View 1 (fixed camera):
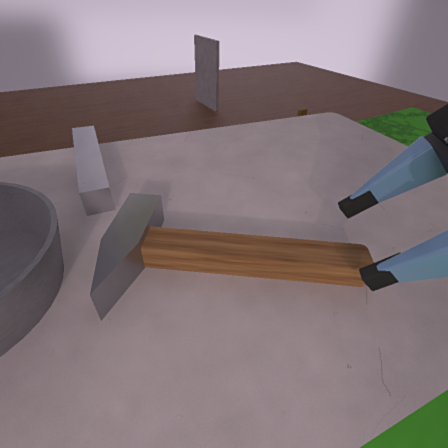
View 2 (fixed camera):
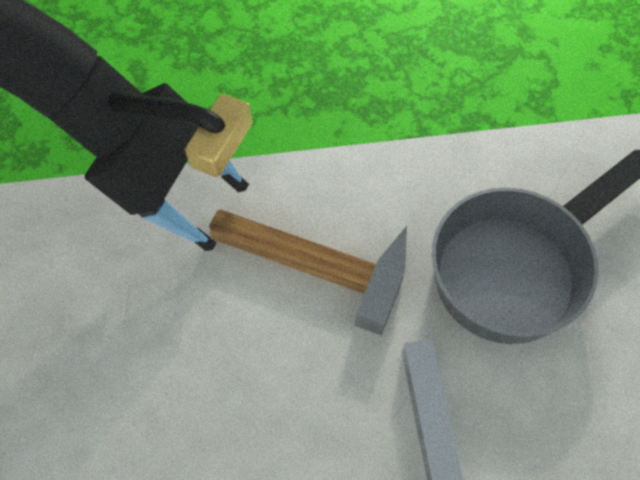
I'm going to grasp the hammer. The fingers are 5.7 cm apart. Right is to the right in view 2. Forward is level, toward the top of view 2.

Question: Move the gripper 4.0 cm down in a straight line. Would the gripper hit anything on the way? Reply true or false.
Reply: true
